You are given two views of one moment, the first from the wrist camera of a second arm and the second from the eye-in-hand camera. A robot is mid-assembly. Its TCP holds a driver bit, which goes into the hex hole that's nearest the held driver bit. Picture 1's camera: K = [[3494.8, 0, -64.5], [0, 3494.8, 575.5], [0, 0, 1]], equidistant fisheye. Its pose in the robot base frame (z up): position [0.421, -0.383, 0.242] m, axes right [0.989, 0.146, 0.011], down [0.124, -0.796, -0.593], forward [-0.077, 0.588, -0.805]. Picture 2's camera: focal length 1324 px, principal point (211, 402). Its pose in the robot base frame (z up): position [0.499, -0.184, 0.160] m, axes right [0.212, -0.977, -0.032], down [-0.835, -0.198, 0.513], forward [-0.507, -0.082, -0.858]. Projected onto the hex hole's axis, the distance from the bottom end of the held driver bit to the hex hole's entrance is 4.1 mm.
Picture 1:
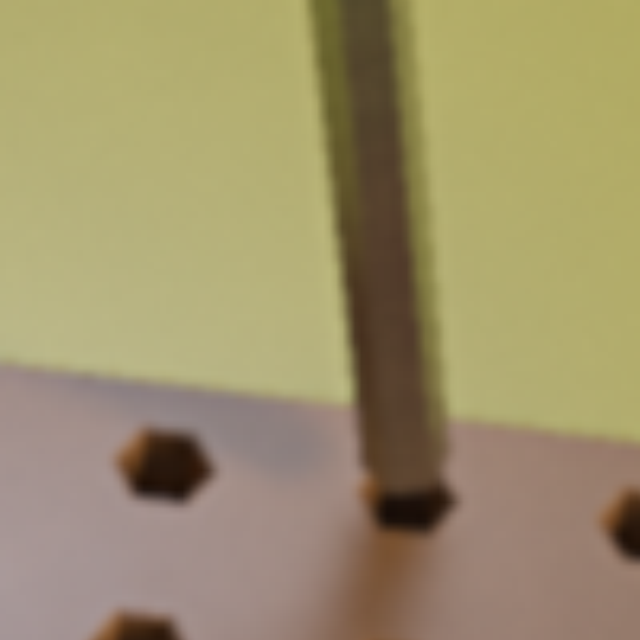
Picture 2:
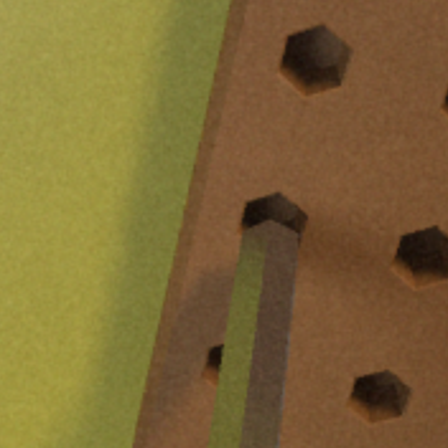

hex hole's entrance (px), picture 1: (407, 495)
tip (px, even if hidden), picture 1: (405, 464)
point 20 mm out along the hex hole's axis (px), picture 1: (436, 342)
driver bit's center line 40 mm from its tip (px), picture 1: (371, 113)
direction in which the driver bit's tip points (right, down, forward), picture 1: [0.16, 0.63, 0.76]
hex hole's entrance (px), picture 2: (271, 225)
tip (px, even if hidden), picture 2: (270, 244)
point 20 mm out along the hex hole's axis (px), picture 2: (273, 298)
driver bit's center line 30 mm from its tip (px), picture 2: (249, 407)
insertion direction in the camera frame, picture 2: [0.03, -0.51, 0.86]
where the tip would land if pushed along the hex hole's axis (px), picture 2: (270, 230)
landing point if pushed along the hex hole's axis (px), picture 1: (400, 494)
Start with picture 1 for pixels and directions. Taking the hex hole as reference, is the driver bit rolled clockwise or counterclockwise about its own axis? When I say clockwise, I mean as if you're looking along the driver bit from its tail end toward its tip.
counterclockwise
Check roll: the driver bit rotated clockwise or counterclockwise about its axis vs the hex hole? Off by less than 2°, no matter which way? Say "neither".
counterclockwise
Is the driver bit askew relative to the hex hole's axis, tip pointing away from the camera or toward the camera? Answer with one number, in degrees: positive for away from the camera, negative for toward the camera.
-1
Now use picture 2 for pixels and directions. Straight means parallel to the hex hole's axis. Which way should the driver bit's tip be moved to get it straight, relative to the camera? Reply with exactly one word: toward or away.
away
